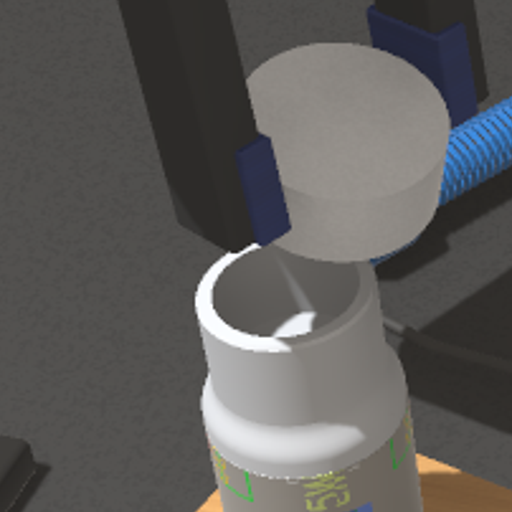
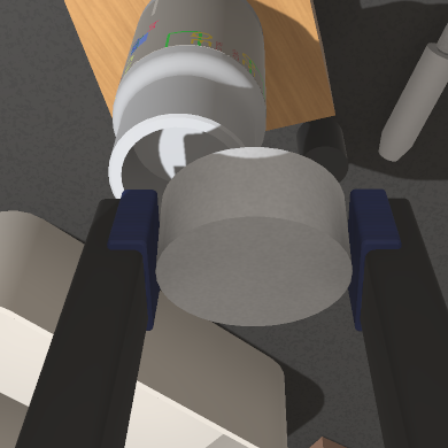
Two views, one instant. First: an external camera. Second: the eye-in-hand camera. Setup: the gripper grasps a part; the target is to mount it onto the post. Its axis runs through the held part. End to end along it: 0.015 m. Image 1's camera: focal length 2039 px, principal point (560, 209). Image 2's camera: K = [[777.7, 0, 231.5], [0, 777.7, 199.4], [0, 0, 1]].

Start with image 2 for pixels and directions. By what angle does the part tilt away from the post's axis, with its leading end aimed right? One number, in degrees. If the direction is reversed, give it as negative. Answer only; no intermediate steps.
-1.7
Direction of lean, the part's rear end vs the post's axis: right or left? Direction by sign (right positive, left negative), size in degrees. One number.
1.7
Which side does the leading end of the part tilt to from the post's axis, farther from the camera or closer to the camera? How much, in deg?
15.6° closer
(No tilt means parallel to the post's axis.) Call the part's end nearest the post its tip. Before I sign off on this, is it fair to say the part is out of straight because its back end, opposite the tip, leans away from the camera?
Yes
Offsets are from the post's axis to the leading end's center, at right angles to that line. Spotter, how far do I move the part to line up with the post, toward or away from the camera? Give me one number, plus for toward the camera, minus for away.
-2.9 mm
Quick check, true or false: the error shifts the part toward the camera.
True
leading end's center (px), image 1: (336, 182)
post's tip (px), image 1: (285, 287)
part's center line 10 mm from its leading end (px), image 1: (340, 140)
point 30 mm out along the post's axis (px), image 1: (259, 135)
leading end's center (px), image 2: (253, 208)
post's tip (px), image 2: (181, 179)
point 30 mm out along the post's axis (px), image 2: (168, 281)
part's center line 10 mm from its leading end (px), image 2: (253, 253)
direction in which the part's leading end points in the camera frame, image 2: [0.01, -0.77, 0.63]
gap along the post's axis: 12.0 mm
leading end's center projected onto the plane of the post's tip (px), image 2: (253, 172)
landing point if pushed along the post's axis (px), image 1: (344, 240)
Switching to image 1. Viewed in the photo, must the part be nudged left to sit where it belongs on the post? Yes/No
Yes
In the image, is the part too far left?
No
